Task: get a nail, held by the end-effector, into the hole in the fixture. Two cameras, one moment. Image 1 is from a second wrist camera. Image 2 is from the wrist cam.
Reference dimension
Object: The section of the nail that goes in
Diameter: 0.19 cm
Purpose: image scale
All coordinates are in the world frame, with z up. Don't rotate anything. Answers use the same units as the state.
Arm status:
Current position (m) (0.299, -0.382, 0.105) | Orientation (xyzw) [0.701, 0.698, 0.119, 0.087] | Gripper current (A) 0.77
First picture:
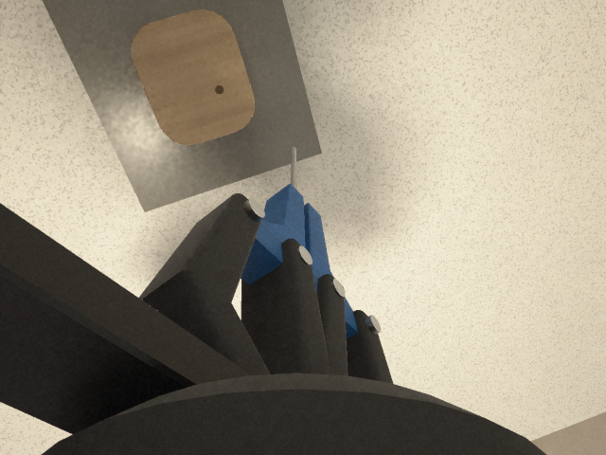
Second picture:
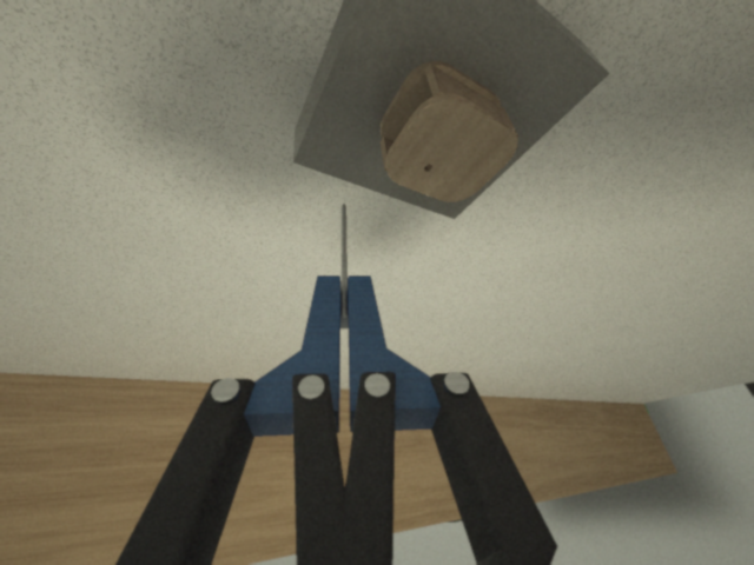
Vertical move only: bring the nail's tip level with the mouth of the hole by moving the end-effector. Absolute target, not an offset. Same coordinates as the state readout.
(0.299, -0.382, 0.094)
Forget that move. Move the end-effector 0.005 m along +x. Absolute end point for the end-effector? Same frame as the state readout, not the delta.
(0.304, -0.382, 0.105)
